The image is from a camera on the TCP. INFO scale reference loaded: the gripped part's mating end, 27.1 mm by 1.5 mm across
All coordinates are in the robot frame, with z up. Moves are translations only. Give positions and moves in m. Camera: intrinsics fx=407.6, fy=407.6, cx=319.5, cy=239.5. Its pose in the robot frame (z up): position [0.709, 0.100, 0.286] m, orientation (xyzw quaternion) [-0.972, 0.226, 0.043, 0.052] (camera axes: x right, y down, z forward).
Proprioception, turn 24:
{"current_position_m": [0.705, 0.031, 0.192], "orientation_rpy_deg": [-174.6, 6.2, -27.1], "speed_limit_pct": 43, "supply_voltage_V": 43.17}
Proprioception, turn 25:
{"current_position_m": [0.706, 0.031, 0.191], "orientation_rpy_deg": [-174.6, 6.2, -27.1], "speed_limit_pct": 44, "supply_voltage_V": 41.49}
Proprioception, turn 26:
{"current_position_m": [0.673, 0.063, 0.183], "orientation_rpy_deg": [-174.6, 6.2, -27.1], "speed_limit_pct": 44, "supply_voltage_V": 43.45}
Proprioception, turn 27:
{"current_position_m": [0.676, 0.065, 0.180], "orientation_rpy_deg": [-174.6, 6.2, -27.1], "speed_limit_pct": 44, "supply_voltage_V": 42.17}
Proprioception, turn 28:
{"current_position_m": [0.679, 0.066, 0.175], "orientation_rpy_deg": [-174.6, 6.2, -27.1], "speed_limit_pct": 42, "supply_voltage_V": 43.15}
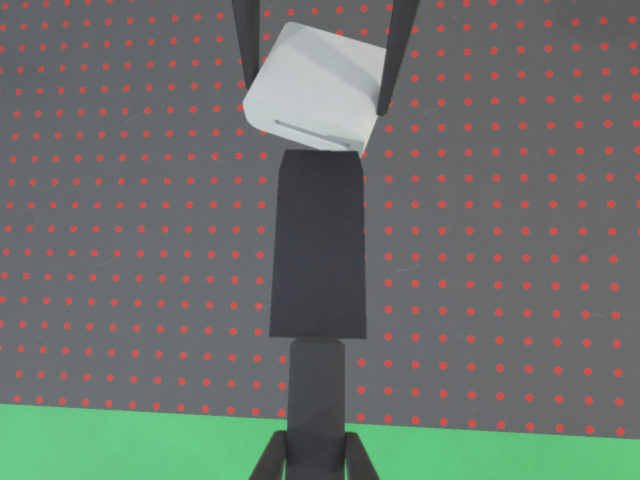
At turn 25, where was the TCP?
[0.706, 0.031, 0.191]
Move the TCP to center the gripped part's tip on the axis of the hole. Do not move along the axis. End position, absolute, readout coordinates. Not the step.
[0.672, 0.070, 0.167]
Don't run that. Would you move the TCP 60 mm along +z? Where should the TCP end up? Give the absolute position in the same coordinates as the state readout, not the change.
[0.679, 0.066, 0.235]
